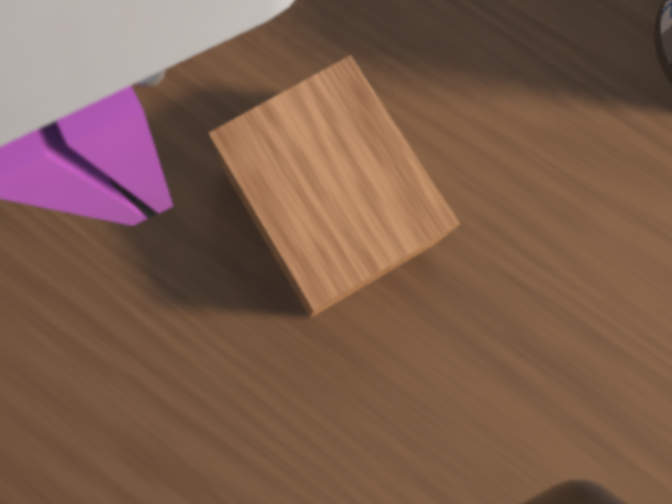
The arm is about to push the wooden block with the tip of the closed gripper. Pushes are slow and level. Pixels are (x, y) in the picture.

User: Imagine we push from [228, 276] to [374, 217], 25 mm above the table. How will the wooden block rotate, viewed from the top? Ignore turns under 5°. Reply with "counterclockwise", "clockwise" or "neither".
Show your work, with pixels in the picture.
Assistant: In the picture, it goes mostly right.
The center of mass is at [329, 193]. Projected to the push's height, it's at [330, 189].
The push's line passes below the center of mass.
Pushing right, below the center of mass, turns it counterclockwise.
Answer: counterclockwise
